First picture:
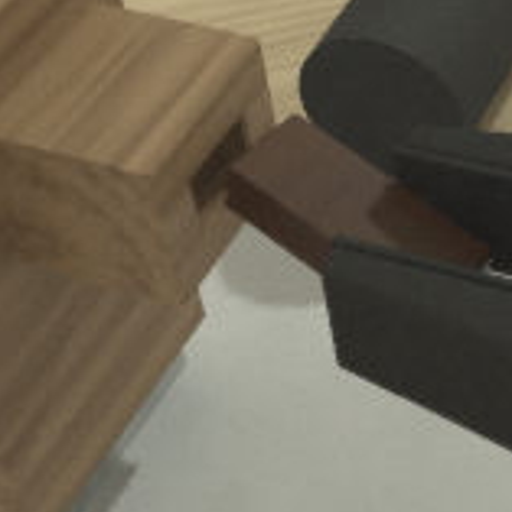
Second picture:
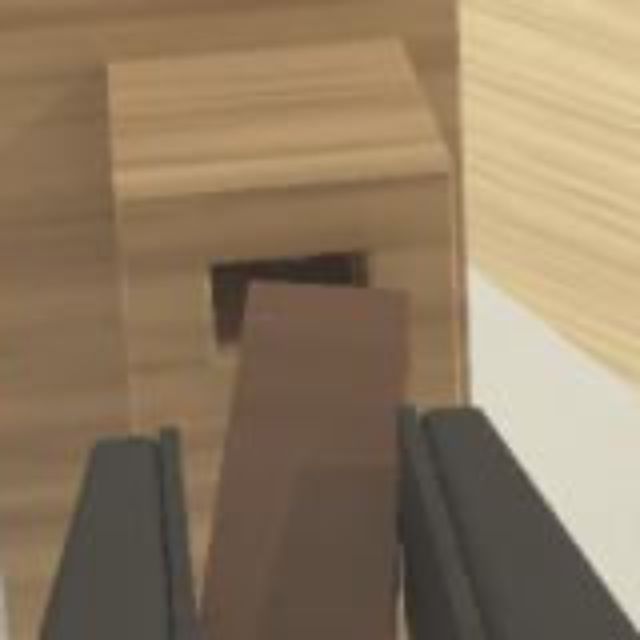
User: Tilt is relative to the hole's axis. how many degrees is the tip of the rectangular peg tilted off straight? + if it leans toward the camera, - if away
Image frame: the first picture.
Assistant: +3°
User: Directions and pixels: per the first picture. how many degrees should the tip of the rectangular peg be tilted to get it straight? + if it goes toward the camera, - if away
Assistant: -3°
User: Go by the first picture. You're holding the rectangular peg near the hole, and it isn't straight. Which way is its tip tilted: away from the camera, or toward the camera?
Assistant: toward
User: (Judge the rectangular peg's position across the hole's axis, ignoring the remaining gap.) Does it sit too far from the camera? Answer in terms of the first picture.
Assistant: Yes.
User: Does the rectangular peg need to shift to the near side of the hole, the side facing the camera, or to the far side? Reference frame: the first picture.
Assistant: near
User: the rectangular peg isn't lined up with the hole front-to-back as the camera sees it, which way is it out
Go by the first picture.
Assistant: back, away from the camera
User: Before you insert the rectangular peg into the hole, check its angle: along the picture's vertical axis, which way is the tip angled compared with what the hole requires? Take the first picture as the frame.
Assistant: Up
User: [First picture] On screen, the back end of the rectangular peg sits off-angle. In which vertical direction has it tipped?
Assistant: Down
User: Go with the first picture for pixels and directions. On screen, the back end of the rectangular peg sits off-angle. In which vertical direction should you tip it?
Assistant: Up
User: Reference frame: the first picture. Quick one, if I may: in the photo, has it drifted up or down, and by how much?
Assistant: Up, 2.7 mm
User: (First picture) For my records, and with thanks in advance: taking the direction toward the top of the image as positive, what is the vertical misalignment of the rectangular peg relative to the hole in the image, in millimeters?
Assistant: +2.7 mm
